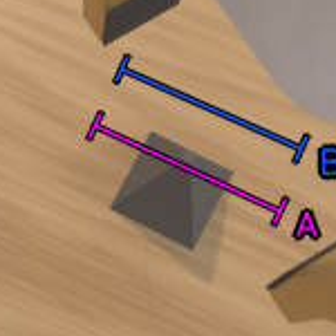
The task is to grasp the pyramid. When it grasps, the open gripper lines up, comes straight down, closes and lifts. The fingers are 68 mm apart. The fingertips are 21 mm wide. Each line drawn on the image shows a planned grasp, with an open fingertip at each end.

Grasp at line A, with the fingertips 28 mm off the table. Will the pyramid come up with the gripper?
Yes
